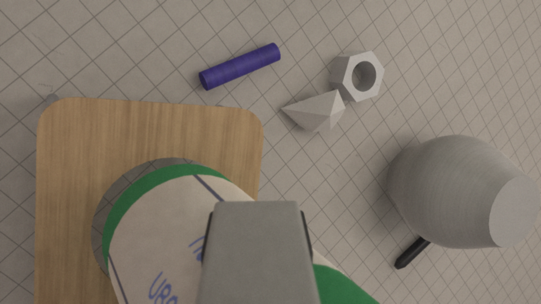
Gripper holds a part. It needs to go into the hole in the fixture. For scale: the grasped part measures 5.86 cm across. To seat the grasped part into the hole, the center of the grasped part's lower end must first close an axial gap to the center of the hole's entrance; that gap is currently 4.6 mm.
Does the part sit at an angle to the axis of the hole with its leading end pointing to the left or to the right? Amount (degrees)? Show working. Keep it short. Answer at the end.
Leading end at [177, 231]
20 mm back along its center line: [193, 254]
If it were straight, that would be at [191, 250]
The difference has a component of 2.3 px to the right
At about 2.7 px/mm, that's 2.3 / 2.7 = 0.9 mm
Its rear end leans asin(0.9 / 20) = 3° that way, so its leading end points to the left
Answer: left, 3°

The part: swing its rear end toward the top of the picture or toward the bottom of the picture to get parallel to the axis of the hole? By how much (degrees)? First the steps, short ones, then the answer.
Leading end at [177, 231]
20 mm back along its center line: [193, 254]
If it were straight, that would be at [191, 250]
The difference has a component of 4.1 px toward the bottom of the picture
At about 2.52 px/mm, that's 4.1 / 2.52 = 1.6 mm
Its rear end leans asin(1.6 / 20) = 5° that way, so its leading end points toward the top of the picture
Answer: up, 5°

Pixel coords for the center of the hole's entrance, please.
[168, 228]

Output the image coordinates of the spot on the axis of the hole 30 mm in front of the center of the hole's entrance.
[189, 258]

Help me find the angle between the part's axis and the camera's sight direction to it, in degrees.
31°

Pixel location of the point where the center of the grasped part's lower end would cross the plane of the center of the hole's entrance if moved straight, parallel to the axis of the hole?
[174, 227]

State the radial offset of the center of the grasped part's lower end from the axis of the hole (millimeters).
2.3 mm
